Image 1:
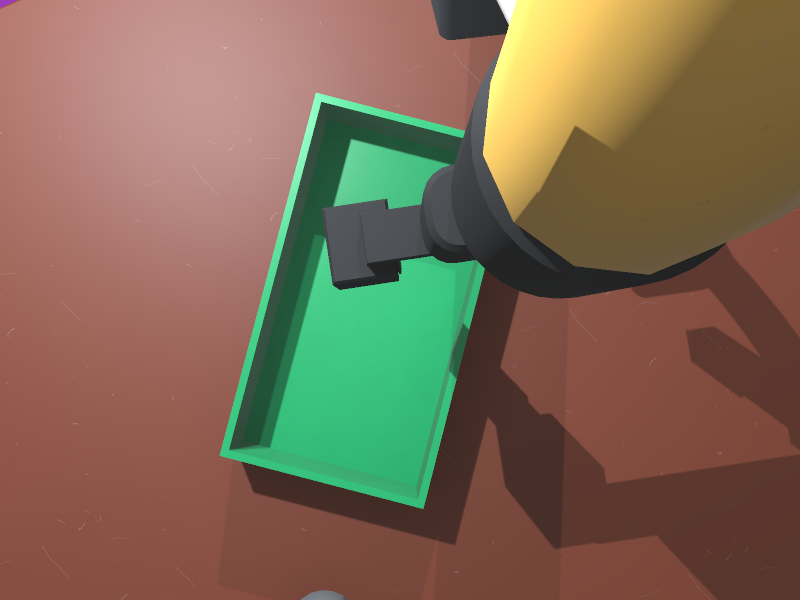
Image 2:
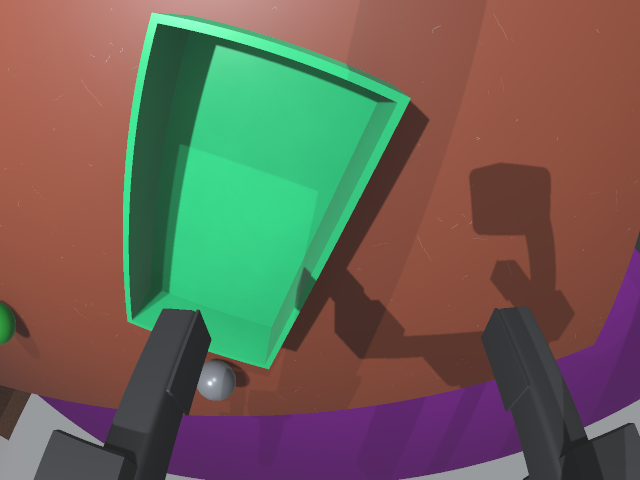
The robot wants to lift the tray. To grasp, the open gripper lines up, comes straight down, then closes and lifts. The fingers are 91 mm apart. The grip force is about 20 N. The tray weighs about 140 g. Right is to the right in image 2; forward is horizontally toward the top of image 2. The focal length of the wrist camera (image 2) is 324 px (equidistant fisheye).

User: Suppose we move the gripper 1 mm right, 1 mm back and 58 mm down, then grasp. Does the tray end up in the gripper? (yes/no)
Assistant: no

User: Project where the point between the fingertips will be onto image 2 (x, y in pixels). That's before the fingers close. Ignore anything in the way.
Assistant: [347, 228]

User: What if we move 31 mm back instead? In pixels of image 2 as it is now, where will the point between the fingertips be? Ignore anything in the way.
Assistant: [343, 380]

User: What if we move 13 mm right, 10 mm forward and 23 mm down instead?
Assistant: [387, 257]

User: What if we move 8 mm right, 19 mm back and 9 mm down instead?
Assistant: [365, 343]

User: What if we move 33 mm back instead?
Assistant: [343, 383]

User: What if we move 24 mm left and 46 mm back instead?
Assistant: [282, 396]

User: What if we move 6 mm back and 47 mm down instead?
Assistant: [344, 251]

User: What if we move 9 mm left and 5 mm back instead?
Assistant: [321, 338]

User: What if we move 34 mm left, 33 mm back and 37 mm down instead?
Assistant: [268, 310]
